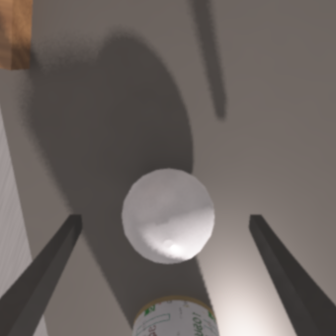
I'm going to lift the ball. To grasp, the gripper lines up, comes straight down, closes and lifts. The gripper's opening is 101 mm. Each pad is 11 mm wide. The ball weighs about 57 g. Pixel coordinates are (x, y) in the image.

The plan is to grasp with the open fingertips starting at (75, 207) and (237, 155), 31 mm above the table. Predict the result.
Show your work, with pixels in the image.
Way in: clear.
The fingers overlap it by 18 mm from their tips.
They meet a corner or a slope.
That's too steep for friction to hold.
Answer: It slips out as the fingers close.
